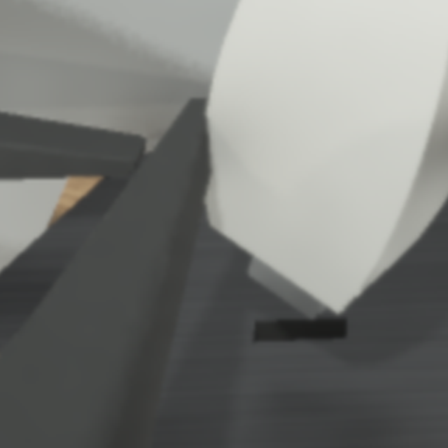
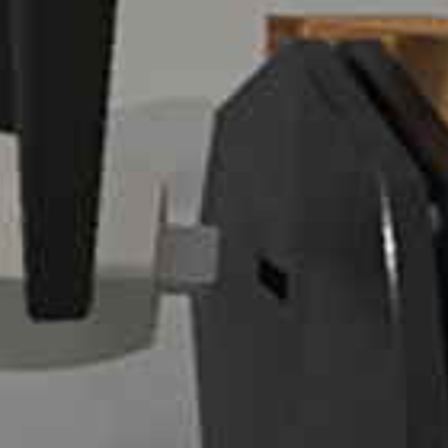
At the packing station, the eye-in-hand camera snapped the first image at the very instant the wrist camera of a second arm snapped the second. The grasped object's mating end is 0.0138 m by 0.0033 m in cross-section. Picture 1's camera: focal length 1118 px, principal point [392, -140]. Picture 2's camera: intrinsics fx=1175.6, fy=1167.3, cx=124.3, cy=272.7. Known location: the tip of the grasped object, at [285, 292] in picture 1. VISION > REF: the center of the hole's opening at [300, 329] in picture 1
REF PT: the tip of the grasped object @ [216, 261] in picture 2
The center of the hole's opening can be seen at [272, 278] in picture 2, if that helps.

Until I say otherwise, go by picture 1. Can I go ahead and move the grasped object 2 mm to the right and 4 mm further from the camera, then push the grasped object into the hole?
No. Swing the grasped object's rear end 19° to the left and 3° further from the camera, pivoting on its tip. Twist it 31° anticlockwise, as seen from its rear end. Then make that move, and guide it straight in.

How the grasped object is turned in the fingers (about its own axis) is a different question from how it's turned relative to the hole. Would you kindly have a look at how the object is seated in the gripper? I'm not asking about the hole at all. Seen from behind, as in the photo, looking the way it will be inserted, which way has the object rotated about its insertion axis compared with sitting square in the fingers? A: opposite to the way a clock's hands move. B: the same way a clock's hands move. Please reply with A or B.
B

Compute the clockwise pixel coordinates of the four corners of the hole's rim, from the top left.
[255, 320], [347, 317], [346, 339], [252, 342]

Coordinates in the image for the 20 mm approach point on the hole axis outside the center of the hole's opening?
[293, 229]

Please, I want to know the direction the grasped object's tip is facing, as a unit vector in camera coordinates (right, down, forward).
[-0.30, 0.91, 0.29]

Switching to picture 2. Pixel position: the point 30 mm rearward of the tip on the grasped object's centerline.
[42, 252]

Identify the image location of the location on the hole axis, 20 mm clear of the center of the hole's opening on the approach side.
[160, 283]

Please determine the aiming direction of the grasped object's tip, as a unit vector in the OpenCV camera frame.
[0.99, 0.05, -0.11]

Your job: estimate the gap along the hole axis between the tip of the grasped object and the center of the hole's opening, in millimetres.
11 mm

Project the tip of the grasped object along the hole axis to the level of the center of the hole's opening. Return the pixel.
[276, 258]

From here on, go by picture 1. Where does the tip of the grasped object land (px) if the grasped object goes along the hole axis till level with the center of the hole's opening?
[289, 346]

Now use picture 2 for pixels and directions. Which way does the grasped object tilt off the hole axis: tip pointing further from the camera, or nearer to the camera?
nearer

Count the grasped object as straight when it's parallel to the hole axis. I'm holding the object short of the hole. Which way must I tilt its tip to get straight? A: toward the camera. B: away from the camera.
B

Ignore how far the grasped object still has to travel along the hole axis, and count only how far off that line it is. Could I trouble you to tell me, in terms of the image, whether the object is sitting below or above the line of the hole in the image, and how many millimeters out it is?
Above, 3 mm

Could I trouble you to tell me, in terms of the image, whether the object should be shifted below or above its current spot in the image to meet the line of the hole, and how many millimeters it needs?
Below, 3 mm
